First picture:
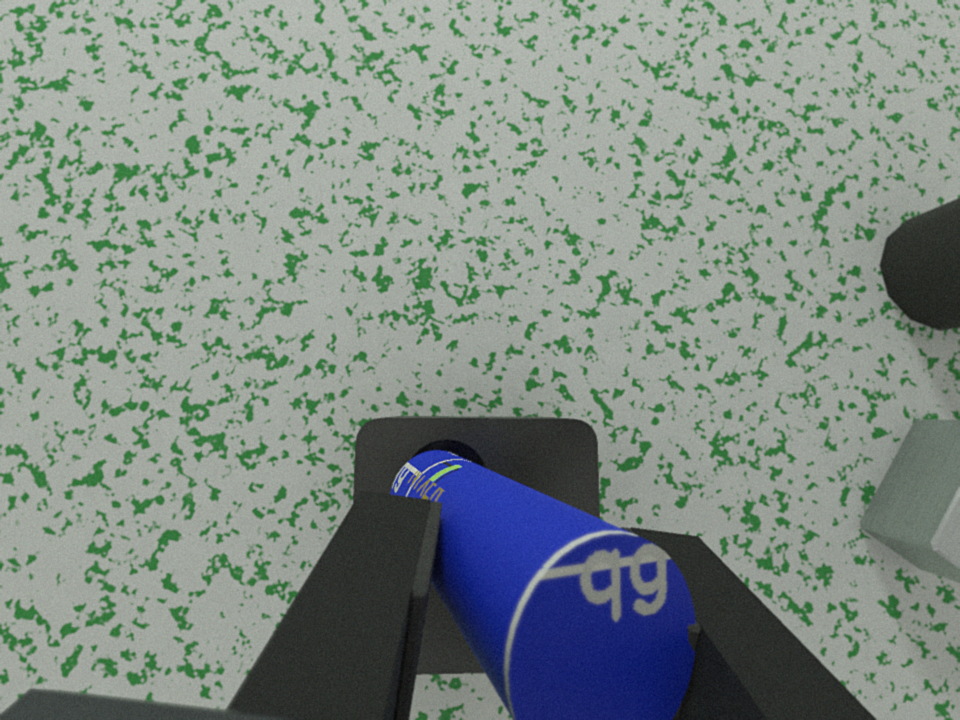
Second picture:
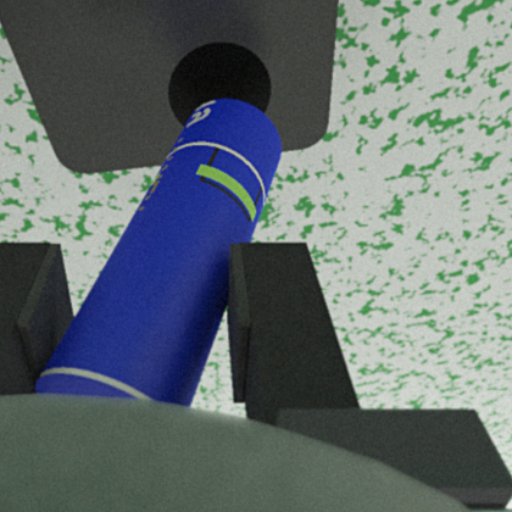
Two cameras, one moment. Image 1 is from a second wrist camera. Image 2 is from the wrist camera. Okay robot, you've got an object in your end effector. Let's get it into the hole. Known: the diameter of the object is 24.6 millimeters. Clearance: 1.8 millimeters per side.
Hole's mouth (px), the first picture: (446, 482)
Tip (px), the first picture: (434, 495)
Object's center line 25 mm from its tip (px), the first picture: (463, 520)
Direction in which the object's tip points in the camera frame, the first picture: [-0.36, 0.08, 0.93]
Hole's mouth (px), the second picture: (219, 94)
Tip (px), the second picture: (232, 145)
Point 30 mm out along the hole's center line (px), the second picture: (223, 162)
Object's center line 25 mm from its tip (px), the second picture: (201, 212)
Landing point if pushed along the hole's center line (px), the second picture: (228, 94)
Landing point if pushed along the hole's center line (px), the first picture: (439, 481)
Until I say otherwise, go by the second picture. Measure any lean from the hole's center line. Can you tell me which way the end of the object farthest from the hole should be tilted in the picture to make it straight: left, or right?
Right
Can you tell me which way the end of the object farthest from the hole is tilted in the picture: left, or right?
Left
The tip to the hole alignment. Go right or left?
Left
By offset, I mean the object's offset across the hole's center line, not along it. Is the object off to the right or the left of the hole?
It's off to the right.
